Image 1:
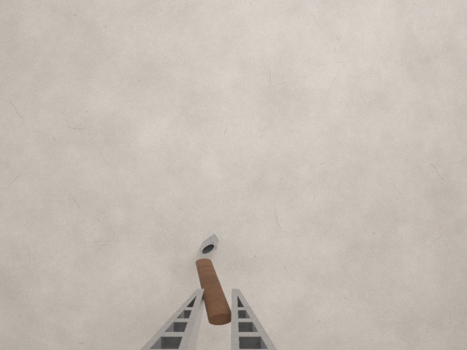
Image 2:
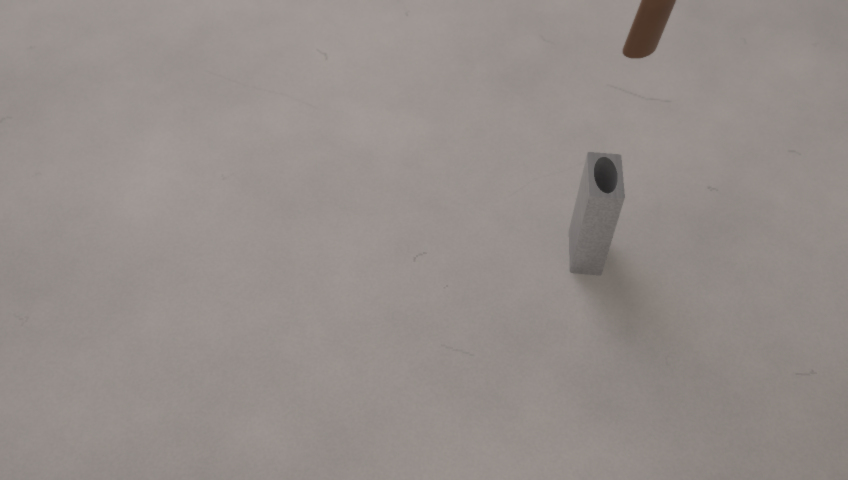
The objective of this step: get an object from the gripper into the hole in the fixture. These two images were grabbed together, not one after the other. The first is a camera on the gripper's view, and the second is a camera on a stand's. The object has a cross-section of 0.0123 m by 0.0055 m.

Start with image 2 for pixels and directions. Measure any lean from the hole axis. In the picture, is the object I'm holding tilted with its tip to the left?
Yes
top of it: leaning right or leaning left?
right
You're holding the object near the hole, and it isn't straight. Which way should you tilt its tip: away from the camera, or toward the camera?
away
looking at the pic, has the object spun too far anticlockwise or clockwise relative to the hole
clockwise
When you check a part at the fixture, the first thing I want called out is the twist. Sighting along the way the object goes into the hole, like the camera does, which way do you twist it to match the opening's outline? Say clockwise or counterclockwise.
counterclockwise
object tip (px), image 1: (203, 262)
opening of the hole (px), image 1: (208, 249)
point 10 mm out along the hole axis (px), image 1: (207, 252)
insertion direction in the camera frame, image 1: [0.00, 0.00, 1.00]
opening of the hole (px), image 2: (605, 174)
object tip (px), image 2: (639, 48)
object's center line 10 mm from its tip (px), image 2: (657, 4)
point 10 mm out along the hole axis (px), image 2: (613, 144)
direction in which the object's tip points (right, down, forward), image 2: [-0.19, 0.73, 0.65]
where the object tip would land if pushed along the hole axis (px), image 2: (605, 174)
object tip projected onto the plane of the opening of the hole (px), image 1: (208, 249)
